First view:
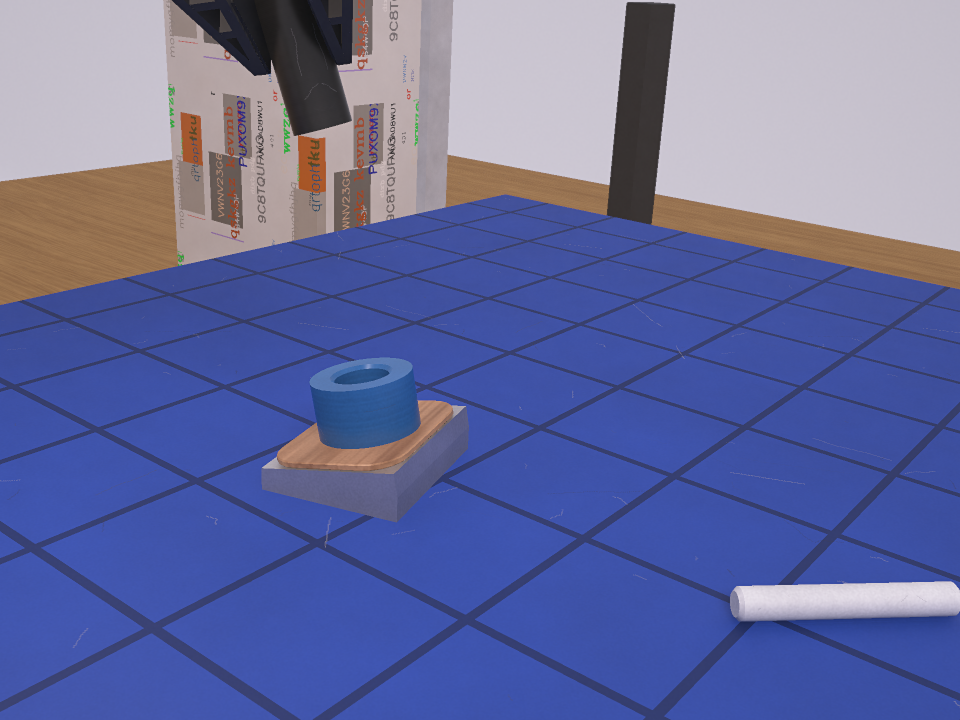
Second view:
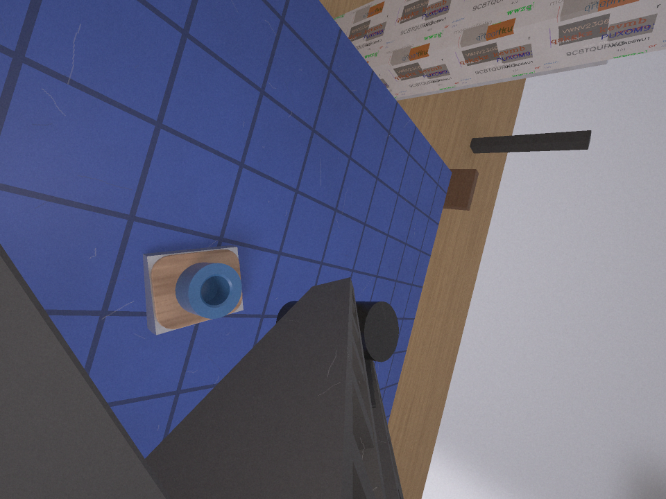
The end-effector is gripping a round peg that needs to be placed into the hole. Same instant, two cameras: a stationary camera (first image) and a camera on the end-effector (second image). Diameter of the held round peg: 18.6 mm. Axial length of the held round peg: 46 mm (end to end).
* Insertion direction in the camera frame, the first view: [0.12, 0.95, 0.29]
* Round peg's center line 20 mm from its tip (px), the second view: [326, 325]
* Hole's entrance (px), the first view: [361, 373]
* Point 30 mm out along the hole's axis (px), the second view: [242, 295]
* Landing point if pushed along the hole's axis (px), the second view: [206, 300]
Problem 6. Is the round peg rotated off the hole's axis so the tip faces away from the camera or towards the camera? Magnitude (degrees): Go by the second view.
5 degrees away
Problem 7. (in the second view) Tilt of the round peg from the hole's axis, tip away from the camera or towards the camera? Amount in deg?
5 degrees away
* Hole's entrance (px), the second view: [217, 290]
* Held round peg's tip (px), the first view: [323, 128]
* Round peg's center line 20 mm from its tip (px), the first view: [304, 62]
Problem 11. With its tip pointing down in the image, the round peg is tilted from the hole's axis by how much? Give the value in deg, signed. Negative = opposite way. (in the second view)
5
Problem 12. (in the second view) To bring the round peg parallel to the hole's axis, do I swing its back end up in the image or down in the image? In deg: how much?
5 degrees down
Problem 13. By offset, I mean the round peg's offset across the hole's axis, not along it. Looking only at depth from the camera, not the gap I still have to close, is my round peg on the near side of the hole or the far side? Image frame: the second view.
It's on the near side.
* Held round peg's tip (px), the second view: [294, 322]
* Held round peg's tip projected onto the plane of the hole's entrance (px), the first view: [364, 380]
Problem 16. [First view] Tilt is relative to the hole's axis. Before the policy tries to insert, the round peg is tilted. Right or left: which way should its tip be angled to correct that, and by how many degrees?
Left, 7 degrees
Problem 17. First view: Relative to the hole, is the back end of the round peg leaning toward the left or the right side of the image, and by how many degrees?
Toward the left side, 7 degrees
